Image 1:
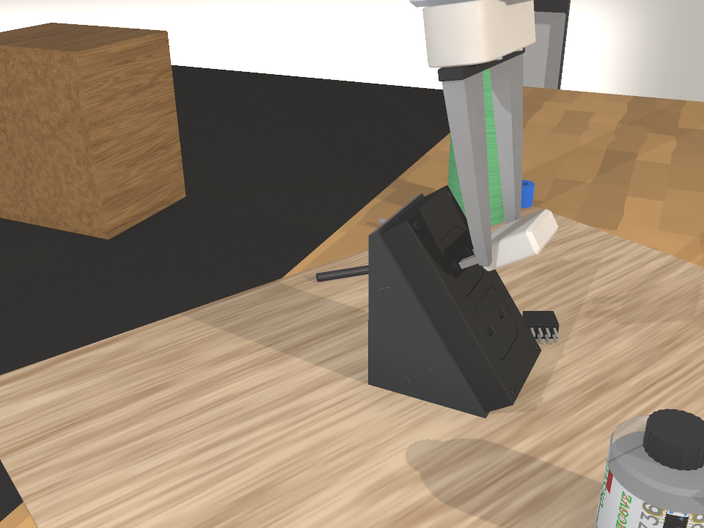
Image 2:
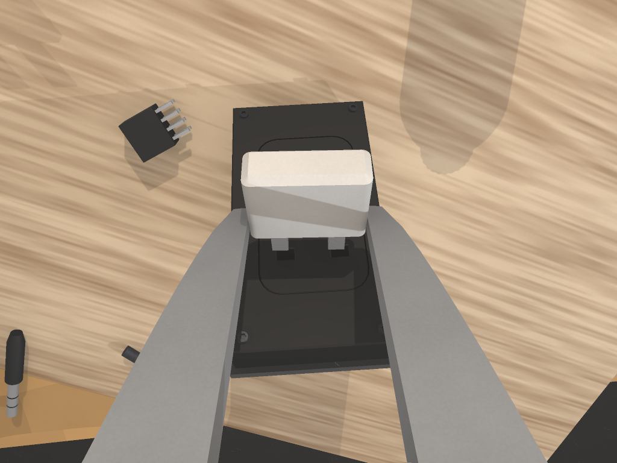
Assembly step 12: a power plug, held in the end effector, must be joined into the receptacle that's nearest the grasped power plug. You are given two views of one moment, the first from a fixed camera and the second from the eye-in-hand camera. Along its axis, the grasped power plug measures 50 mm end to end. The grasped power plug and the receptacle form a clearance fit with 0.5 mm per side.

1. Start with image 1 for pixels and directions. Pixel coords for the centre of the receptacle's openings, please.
(460, 260)
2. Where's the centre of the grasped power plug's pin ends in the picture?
(468, 257)
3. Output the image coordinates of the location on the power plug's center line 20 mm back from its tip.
(498, 246)
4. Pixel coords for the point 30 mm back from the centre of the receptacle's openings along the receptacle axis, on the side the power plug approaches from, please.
(504, 241)
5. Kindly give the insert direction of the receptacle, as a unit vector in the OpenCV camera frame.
[-0.73, 0.35, 0.59]
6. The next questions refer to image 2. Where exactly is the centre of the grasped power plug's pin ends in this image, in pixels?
(308, 246)
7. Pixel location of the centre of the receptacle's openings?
(312, 252)
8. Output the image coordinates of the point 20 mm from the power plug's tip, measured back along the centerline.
(307, 217)
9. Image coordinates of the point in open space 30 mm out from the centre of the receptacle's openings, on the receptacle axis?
(312, 212)
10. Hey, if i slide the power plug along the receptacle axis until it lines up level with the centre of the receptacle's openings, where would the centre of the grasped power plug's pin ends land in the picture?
(308, 251)
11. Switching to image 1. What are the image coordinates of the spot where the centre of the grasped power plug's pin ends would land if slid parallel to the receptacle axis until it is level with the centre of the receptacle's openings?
(462, 260)
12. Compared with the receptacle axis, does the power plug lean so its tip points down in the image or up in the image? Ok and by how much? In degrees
3° up
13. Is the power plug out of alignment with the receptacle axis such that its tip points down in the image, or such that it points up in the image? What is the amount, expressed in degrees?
3° up
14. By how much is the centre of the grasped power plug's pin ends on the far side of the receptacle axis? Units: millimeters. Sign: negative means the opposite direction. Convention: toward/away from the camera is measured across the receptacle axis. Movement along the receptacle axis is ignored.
2
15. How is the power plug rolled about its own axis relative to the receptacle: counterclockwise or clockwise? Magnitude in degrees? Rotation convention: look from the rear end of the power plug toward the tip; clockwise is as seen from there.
3° clockwise
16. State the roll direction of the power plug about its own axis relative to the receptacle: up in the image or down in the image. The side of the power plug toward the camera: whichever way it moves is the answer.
Up
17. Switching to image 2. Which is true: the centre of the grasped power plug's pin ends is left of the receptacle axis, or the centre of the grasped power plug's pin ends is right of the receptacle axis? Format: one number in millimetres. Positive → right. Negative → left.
-2
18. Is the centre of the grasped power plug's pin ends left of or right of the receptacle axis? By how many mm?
2 mm left
